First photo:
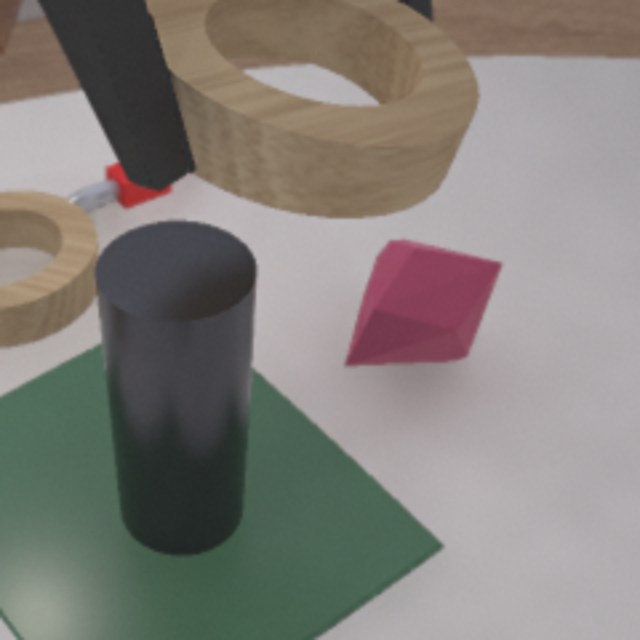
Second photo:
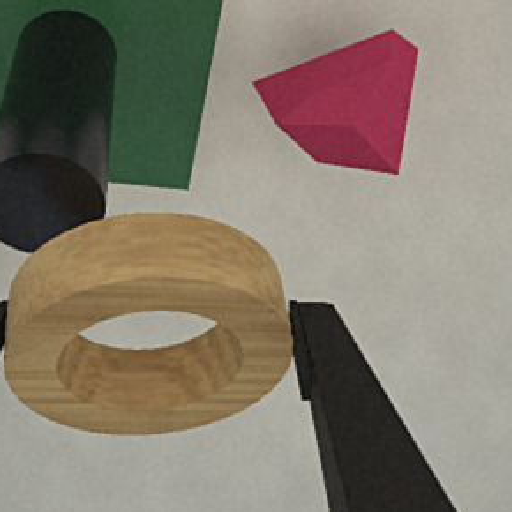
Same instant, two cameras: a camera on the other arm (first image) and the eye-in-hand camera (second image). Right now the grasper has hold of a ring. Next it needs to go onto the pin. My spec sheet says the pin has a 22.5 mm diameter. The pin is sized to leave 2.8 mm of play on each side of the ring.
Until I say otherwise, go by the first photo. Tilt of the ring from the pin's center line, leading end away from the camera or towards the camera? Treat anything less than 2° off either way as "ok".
away
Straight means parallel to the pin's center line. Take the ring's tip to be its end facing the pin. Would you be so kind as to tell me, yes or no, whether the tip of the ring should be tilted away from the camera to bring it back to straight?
No
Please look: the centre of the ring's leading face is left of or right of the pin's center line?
right
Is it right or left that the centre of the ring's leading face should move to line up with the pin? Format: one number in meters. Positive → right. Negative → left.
-0.0155
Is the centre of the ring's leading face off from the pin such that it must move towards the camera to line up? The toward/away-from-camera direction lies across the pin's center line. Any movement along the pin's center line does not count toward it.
yes
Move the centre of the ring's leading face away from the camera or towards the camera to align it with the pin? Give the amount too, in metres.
0.0107 m towards
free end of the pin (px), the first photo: (175, 267)
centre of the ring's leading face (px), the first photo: (294, 112)
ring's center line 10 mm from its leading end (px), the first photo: (312, 52)
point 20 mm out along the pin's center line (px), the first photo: (172, 147)
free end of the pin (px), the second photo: (41, 206)
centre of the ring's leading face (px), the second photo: (146, 300)
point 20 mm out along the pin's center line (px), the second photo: (28, 285)
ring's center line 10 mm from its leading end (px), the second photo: (150, 355)
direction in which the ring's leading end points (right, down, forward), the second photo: [-0.10, -0.70, 0.71]
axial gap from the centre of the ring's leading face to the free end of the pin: 0.0195 m
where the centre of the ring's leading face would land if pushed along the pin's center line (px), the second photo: (147, 223)
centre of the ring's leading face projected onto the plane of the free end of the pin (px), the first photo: (286, 225)
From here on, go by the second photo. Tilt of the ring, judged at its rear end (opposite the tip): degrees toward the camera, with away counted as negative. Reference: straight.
-10.0°
